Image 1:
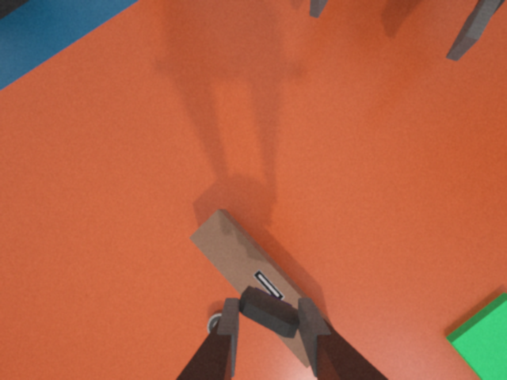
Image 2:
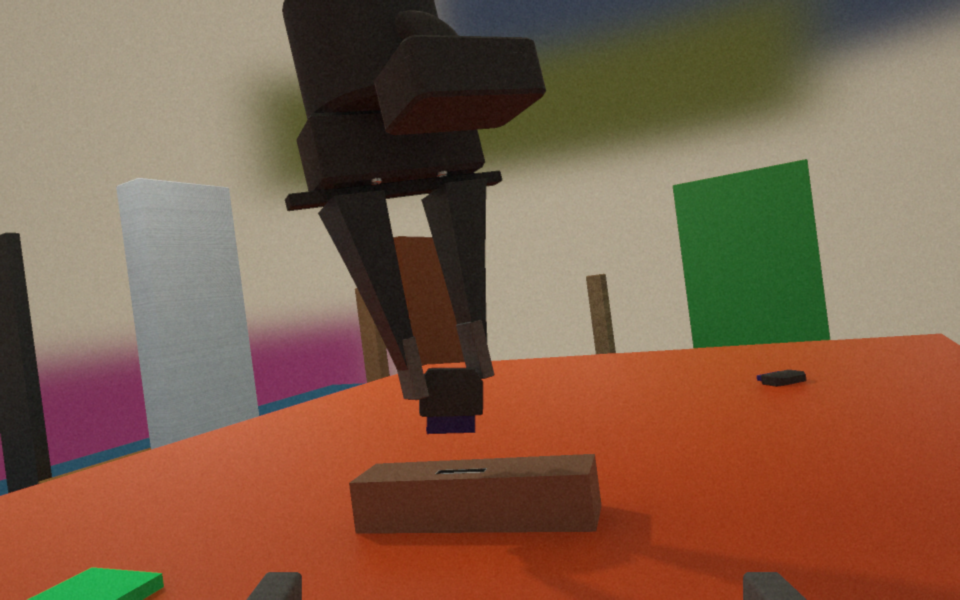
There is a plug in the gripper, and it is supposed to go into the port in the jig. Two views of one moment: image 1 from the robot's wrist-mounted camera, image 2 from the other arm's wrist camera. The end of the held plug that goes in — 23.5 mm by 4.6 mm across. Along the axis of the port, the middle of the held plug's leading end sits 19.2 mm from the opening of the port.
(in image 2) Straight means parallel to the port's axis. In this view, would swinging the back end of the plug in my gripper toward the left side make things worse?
No
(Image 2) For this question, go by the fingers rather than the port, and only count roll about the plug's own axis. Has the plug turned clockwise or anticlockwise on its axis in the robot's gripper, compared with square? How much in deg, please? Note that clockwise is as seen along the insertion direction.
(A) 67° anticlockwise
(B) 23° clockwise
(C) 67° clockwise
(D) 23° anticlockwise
B
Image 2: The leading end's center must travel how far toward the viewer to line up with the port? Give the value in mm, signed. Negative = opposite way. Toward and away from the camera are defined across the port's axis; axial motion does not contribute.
0.2
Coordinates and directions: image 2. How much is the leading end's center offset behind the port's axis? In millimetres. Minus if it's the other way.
0.2
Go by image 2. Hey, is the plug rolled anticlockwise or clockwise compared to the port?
Anticlockwise
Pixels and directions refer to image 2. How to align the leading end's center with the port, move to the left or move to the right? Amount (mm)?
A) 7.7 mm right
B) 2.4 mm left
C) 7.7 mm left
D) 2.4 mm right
D
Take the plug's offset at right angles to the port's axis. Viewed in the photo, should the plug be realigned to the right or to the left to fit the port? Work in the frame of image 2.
Right
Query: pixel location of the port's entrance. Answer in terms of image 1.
(268, 285)
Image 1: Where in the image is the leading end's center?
(272, 299)
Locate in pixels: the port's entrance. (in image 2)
(461, 471)
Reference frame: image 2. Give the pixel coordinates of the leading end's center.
(450, 432)
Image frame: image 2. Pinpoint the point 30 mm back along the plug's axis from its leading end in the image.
(451, 370)
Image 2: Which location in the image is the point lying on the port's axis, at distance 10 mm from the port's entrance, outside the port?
(458, 450)
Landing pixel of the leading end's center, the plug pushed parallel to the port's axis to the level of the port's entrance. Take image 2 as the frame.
(456, 471)
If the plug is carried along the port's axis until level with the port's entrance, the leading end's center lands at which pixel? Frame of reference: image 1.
(271, 287)
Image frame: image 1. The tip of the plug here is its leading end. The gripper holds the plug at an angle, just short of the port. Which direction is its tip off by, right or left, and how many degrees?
Right, 6 degrees
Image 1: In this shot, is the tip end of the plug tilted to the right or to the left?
It's tilted to the right.
